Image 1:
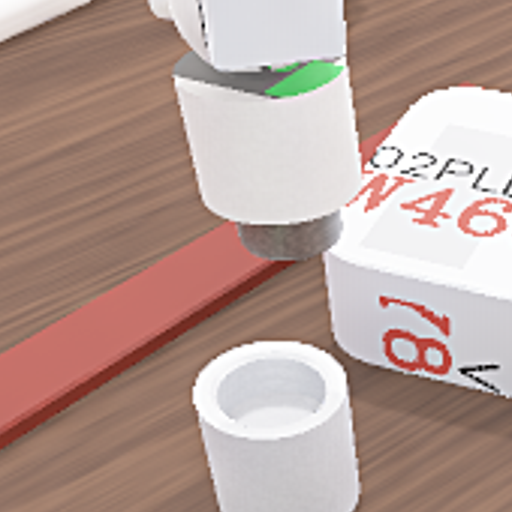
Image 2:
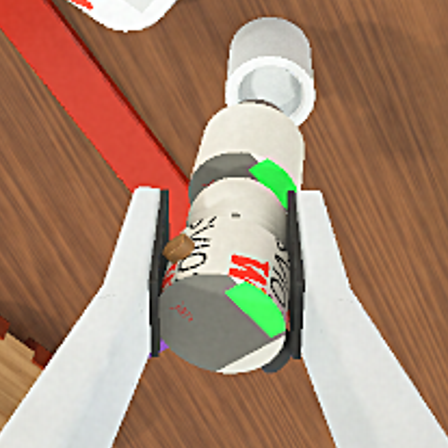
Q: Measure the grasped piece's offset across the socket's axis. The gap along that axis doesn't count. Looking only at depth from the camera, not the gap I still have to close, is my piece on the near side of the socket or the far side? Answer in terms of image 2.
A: It's on the near side.
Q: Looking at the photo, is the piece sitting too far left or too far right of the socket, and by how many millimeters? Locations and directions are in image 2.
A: Too far left, 2.7 mm
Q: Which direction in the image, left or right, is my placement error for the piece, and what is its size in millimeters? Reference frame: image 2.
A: Left, 2.7 mm
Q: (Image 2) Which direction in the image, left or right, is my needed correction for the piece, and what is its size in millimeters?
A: Right, 2.7 mm
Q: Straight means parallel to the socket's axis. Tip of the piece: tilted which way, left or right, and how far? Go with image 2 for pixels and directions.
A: 6° to the right
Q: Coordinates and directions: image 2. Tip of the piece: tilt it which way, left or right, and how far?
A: 6° to the left
